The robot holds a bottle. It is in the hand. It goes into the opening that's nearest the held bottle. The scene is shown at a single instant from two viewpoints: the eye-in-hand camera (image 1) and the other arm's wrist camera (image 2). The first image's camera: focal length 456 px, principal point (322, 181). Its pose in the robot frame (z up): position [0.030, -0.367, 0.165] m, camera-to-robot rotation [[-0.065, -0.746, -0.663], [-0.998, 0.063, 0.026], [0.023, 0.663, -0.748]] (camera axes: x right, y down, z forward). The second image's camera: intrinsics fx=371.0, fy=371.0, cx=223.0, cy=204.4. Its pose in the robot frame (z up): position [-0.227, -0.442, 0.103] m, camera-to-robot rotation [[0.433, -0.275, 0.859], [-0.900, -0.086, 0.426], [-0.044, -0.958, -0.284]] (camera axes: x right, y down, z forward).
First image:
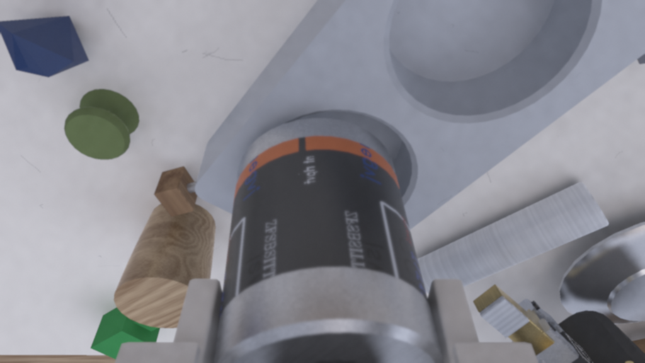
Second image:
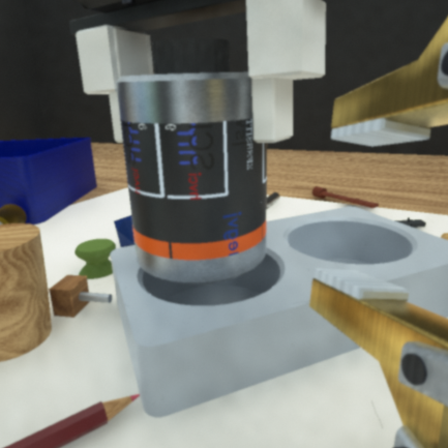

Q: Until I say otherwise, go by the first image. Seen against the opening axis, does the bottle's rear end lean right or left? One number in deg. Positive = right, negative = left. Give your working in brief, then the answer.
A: Leading end at (316, 179)
50 mm back along its center line: (323, 289)
If it were straight, that would be at (318, 286)
The difference has a component of 5.0 px right
At about 3.25 px/mm, that's 5.0 / 3.25 = 1.5 mm
Its rear end leans asin(1.5 / 50) = 2° that way, so its leading end points left
=> +2

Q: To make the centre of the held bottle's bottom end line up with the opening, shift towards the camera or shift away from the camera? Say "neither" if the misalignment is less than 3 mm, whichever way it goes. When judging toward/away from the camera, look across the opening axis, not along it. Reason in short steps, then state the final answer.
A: The first image: leading end at (316, 179), opening at (334, 180)
The second image: leading end at (201, 253), opening at (211, 266)
Let g be the gap along the axis, d the offset away from the first image's camera, and s the offset to the right in the first image
s ≈ -7.2 mm
In the first image it looks -1.0 mm out along the axis: 0.66 g + 0.75 d + 0.02 s = -1.0
In the second image it looks 6.3 mm out along the axis: 0.9 g - 0.37 d - 0.22 s = 6.3
Solving: g = 3.5 mm, d = -4.2 mm
=> Away

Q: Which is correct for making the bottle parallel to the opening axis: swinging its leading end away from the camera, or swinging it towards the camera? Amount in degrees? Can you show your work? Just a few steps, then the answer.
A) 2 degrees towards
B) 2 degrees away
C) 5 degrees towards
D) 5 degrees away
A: Leading end at (316, 179)
50 mm back along its center line: (323, 289)
If it were straight, that would be at (318, 286)
The difference has a component of 2.7 px away from the camera
At about 1.93 px/mm, that's 2.7 / 1.93 = 1.4 mm
Its rear end leans asin(1.4 / 50) = 2° that way, so its leading end points towards the camera
=> B

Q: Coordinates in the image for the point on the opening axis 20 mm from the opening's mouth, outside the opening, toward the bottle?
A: (336, 216)

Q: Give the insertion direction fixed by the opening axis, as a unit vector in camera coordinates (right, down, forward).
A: [-0.02, -0.66, 0.75]

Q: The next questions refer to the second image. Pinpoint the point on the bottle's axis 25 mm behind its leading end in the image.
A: (199, 203)

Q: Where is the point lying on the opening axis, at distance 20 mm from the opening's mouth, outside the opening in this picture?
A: (208, 224)

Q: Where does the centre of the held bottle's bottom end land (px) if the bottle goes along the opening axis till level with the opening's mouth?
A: (202, 259)

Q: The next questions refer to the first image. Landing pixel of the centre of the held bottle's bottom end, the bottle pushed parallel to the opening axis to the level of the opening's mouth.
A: (315, 173)

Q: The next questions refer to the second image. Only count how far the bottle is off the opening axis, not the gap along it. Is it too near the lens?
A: No

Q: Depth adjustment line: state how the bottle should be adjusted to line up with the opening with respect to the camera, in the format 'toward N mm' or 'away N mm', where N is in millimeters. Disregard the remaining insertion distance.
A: toward 7.3 mm
